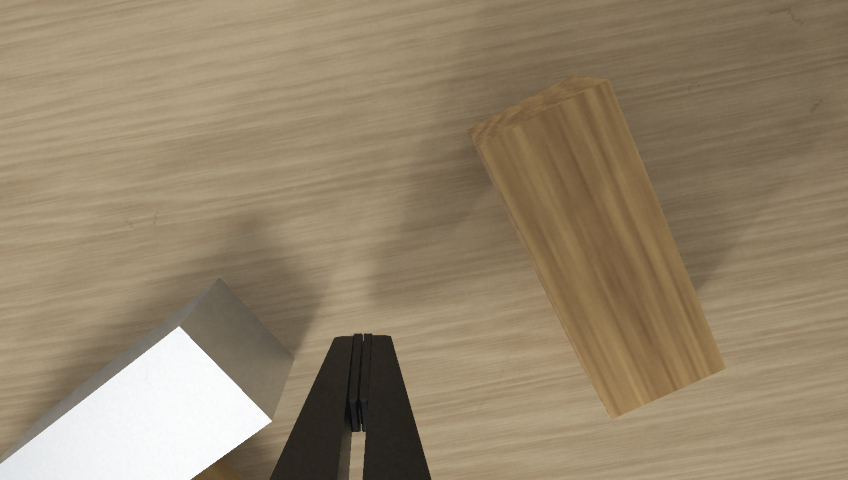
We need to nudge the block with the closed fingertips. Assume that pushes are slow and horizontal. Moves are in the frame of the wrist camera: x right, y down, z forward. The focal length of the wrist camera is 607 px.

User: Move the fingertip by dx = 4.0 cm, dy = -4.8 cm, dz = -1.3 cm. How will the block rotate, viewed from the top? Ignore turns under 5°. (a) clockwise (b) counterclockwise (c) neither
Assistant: a
